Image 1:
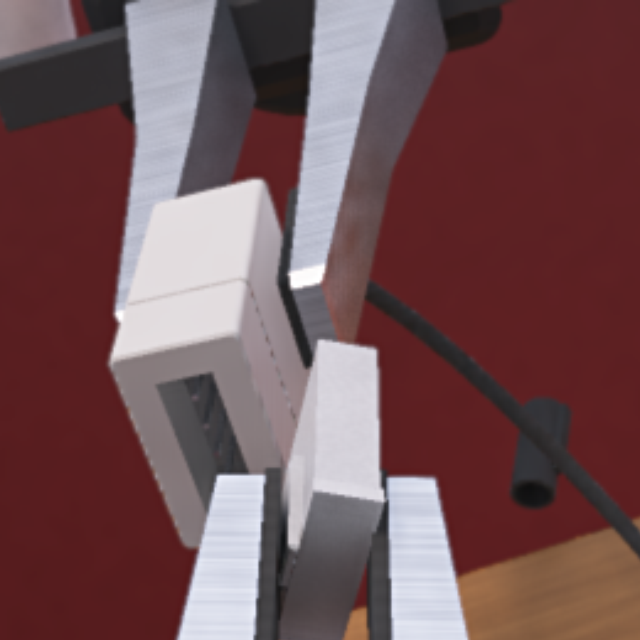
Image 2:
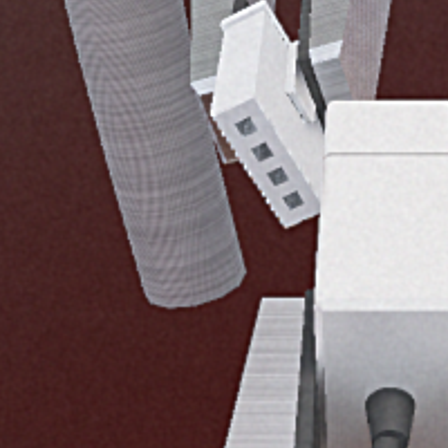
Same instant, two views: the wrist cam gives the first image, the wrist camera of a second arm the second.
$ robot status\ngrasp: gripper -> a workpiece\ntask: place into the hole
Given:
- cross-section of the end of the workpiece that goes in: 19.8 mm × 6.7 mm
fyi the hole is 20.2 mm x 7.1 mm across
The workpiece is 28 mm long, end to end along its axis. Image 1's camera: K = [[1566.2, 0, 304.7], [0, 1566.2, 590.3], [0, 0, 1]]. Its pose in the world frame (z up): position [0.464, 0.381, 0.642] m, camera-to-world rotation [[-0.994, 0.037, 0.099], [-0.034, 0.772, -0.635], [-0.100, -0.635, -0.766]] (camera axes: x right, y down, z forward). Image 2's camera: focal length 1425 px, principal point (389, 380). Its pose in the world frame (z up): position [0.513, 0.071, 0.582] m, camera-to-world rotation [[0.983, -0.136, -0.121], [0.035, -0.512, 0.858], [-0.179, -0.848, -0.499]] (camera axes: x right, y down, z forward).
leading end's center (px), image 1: (329, 412)
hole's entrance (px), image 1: (210, 447)
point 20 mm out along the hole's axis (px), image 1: (192, 548)
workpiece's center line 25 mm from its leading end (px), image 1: (327, 553)
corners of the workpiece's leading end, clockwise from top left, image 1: (318, 337), (376, 347), (340, 482), (286, 473)
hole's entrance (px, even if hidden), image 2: (390, 195)
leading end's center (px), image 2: (270, 164)
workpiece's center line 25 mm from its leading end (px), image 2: (278, 79)
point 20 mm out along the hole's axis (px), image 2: (390, 116)
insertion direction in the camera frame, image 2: [0.00, 0.67, -0.75]
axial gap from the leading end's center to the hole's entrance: 3 mm
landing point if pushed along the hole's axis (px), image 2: (268, 176)
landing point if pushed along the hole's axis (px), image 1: (330, 400)
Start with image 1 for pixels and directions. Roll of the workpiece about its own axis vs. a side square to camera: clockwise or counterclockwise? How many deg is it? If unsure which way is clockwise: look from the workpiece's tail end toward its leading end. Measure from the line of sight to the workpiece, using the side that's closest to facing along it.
clockwise, 11 deg
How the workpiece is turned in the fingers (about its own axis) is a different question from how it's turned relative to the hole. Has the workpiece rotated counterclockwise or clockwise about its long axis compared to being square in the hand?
clockwise
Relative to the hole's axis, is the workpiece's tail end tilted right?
yes
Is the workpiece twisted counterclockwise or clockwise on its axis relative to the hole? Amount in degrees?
clockwise, 27 deg
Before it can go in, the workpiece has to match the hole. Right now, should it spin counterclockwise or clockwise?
counterclockwise
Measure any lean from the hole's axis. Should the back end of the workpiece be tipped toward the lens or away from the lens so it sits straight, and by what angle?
Toward the lens, 3°
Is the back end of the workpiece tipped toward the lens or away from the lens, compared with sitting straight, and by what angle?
Away from the lens, 3°
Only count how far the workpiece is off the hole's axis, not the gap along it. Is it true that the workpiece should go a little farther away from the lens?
Yes
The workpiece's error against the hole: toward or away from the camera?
Toward
